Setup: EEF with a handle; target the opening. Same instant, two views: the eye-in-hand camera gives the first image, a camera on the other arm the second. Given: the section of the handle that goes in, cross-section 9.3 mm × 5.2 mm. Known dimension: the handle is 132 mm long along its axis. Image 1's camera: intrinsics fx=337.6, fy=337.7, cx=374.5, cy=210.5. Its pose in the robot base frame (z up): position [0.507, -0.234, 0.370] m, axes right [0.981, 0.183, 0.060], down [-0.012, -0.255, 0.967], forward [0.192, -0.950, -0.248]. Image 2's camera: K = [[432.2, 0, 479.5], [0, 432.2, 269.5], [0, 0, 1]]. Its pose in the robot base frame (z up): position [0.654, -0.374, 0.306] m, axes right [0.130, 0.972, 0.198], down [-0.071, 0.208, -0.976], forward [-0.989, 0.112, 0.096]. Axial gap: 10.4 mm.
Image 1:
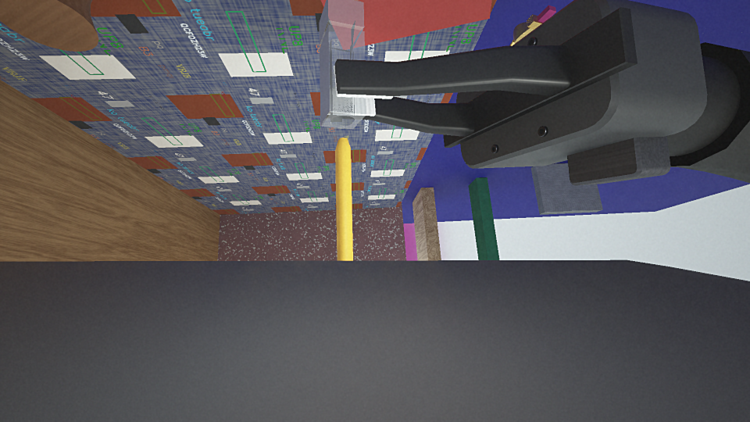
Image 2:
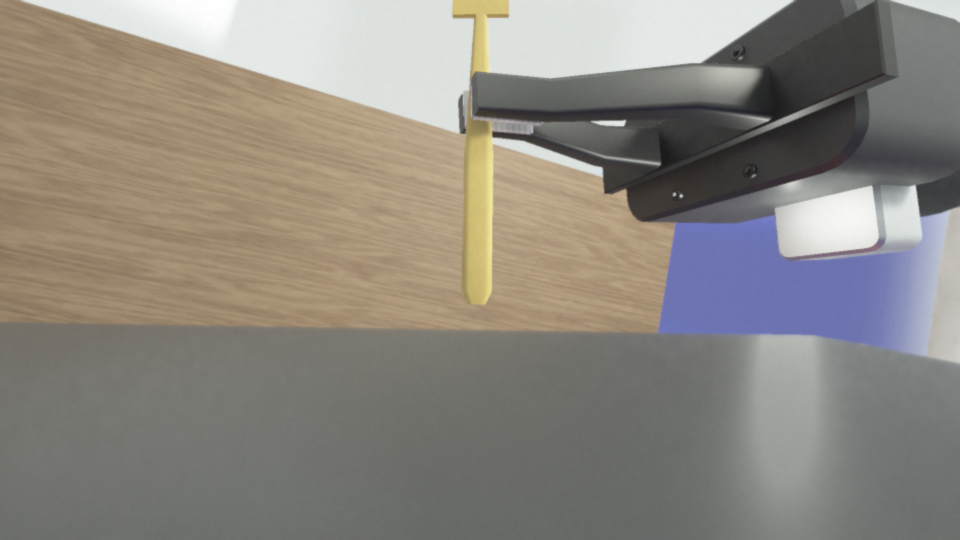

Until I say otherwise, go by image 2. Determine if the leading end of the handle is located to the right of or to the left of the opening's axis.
Right

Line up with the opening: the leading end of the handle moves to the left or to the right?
Left

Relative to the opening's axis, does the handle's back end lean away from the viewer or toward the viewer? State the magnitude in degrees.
0°

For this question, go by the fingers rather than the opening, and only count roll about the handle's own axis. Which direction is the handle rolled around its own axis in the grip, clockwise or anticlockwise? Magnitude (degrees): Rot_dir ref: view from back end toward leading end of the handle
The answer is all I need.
Clockwise, 20°

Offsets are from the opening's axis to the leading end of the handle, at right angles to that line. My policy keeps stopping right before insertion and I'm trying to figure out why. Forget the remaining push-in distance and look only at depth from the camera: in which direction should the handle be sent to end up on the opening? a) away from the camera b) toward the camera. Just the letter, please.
b
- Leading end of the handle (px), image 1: x=342, y=139
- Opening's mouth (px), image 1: x=342, y=121
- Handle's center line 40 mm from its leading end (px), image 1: x=344, y=239
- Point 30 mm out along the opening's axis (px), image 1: x=343, y=190
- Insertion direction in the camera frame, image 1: [-0.03, -1.00, 0.07]
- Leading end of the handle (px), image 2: x=476, y=304
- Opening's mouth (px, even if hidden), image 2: x=448, y=338
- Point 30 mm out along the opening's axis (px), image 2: x=450, y=240
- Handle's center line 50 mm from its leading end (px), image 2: x=478, y=147
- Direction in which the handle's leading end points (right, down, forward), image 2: [-0.01, 1.00, -0.07]
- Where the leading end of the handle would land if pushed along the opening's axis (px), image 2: x=475, y=338
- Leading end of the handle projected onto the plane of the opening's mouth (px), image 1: x=342, y=114
